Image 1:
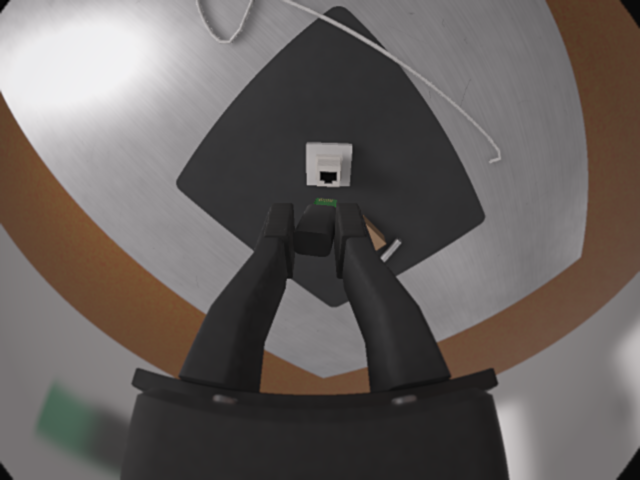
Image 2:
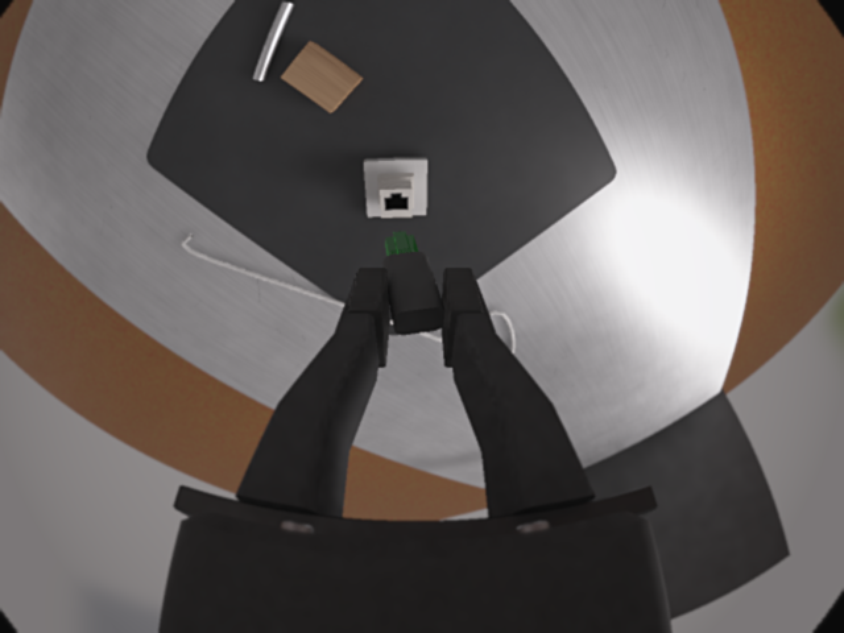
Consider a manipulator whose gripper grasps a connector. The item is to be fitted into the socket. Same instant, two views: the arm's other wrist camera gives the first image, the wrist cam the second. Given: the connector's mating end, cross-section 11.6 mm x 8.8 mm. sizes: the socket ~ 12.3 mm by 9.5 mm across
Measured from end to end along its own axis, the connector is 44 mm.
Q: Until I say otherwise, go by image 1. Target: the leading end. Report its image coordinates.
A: (326, 204)
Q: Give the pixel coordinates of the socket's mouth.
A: (328, 176)
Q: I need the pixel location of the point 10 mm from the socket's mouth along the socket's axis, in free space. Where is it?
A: (328, 181)
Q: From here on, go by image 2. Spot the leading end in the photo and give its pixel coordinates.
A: (399, 242)
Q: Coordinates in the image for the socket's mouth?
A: (396, 203)
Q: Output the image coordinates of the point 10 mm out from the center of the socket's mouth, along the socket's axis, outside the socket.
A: (396, 211)
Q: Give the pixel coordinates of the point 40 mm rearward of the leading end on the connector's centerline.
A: (417, 312)
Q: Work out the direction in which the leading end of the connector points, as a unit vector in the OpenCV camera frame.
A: [-0.18, -0.74, 0.65]
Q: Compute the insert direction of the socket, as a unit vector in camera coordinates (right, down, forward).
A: [-0.06, -0.67, 0.74]
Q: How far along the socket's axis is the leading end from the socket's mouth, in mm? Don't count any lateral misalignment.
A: 42.3 mm
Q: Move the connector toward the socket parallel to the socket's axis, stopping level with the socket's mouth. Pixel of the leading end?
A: (398, 203)
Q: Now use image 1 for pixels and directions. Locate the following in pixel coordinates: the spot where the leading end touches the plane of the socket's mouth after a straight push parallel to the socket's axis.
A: (327, 176)
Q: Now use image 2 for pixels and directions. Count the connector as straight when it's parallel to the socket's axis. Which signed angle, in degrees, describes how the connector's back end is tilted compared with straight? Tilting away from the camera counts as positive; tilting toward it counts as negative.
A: +5.9°
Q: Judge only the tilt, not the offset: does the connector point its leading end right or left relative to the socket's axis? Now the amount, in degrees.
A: left, 7.2 degrees
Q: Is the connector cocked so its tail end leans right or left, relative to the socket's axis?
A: right
